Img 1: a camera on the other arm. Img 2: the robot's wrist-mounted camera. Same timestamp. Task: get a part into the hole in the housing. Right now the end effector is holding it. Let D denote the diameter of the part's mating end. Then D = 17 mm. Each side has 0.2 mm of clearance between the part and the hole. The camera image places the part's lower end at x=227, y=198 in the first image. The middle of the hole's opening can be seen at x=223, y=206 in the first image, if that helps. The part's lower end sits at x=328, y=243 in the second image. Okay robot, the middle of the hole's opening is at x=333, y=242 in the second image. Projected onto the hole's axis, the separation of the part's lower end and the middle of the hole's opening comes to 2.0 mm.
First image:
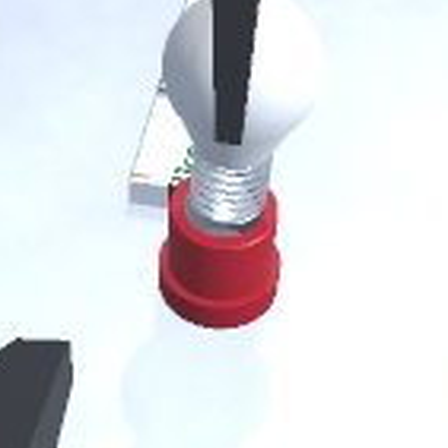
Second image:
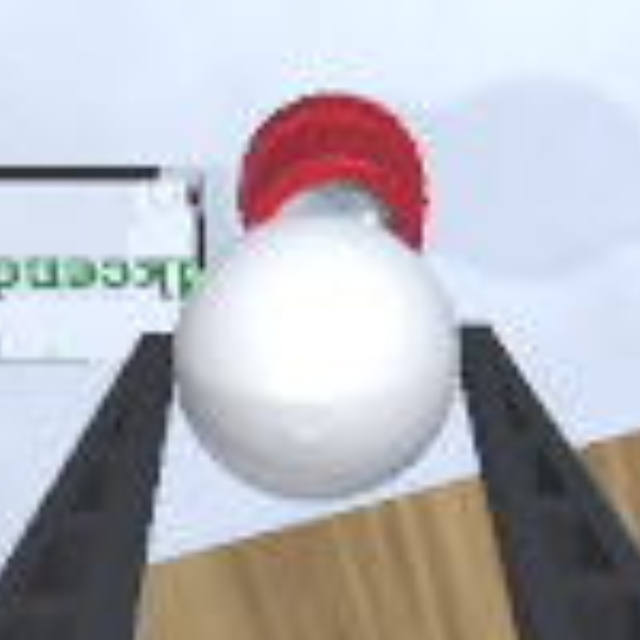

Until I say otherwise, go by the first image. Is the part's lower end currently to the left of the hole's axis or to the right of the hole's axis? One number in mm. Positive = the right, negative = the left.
0.7
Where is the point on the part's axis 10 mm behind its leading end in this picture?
x=231, y=165
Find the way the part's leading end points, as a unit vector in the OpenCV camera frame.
[-0.12, 0.69, 0.71]
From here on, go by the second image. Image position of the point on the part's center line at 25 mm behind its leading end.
x=321, y=316
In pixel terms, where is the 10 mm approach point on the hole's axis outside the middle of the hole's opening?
x=333, y=270
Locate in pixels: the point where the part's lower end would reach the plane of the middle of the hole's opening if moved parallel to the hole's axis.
x=328, y=238
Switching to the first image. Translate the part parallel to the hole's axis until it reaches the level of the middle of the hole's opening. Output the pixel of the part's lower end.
x=227, y=205
